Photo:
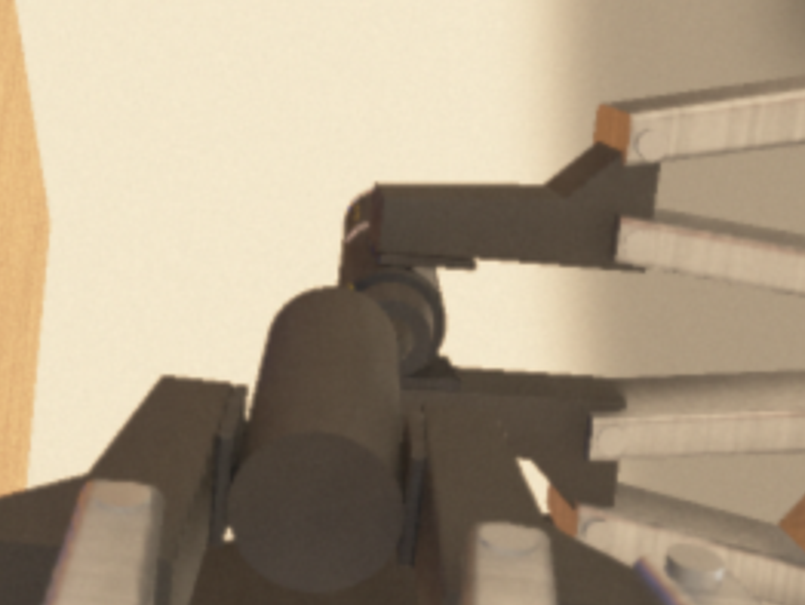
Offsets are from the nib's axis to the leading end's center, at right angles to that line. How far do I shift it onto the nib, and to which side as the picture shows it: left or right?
8 mm to the right
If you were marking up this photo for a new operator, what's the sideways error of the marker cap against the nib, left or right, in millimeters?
Left, 8 mm
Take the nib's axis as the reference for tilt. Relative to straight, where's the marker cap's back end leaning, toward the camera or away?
It's leaning away from the camera.
